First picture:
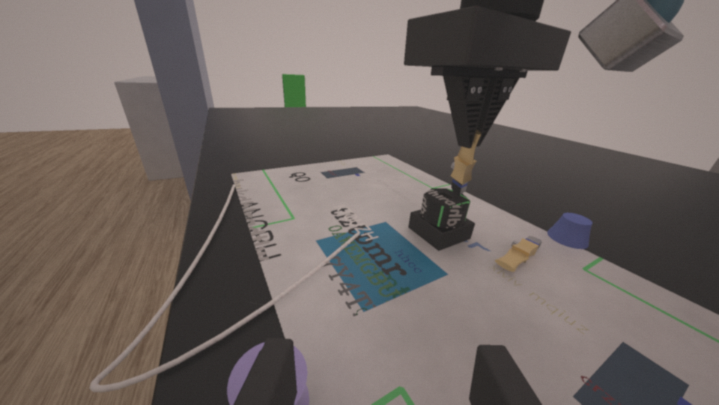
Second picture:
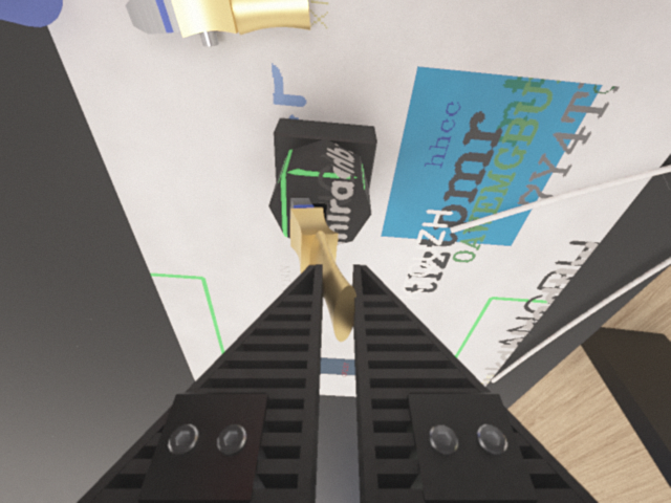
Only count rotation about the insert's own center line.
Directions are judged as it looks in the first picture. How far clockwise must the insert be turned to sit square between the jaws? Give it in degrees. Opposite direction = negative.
-4.9
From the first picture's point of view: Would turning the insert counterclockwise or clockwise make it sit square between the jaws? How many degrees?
counterclockwise, 4.9 degrees
